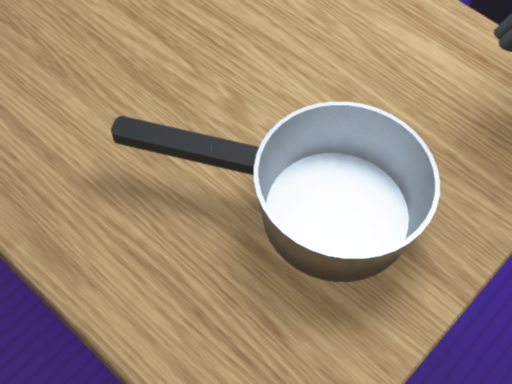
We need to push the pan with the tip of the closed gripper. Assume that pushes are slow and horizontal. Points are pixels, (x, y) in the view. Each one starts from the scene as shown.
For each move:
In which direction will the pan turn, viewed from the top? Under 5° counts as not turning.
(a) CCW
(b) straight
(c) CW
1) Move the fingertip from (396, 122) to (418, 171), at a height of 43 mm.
c
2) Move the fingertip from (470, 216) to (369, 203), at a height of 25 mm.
b
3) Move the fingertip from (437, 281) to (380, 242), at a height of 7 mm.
b
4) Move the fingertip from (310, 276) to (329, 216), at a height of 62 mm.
b
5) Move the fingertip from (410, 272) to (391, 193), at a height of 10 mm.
a
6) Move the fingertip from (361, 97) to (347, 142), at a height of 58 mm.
b
